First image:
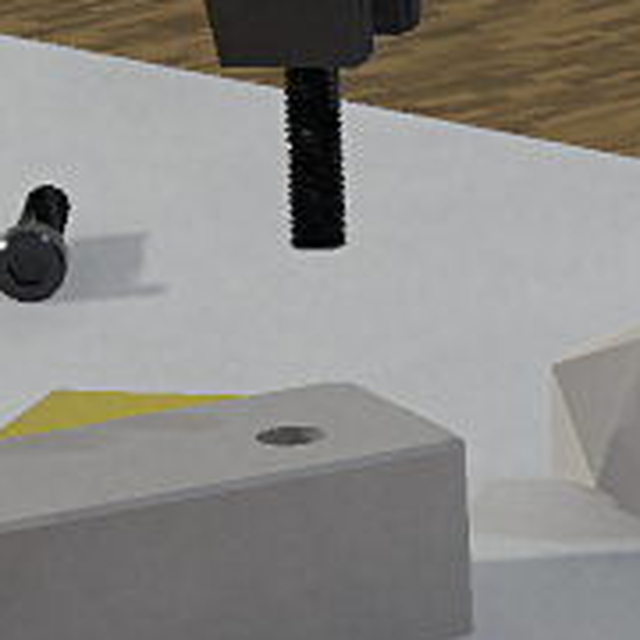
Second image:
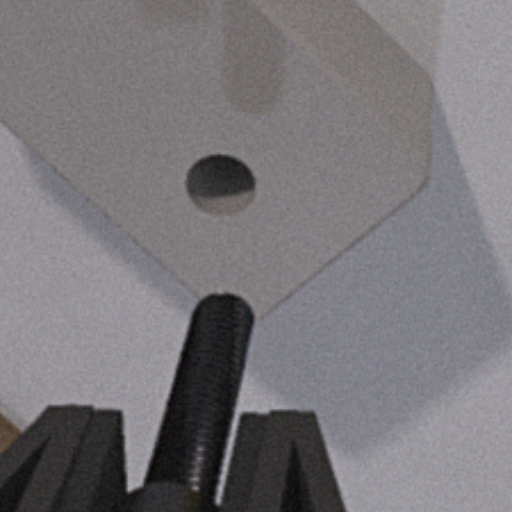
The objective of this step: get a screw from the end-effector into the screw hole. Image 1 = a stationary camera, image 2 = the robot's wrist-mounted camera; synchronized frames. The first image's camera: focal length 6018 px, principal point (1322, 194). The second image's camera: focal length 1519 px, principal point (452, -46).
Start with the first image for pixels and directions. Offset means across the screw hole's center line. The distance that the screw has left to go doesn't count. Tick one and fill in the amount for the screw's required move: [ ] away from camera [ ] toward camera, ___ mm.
Toward camera, 2 mm
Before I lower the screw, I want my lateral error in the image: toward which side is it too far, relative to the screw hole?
The right.
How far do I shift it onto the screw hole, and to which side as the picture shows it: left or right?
4 mm to the left
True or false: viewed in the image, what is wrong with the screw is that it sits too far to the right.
True
